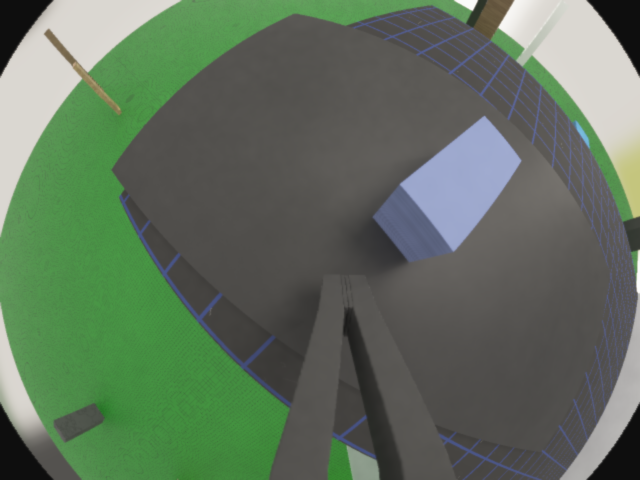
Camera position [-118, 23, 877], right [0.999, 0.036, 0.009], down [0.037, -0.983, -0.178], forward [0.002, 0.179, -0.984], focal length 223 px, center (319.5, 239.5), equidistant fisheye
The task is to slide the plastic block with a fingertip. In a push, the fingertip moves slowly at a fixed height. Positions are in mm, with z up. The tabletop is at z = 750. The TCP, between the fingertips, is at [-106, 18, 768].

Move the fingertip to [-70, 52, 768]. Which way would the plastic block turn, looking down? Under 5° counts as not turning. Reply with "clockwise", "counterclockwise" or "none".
none

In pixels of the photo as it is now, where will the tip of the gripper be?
[410, 226]

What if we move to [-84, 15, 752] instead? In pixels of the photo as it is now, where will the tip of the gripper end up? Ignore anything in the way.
[376, 296]
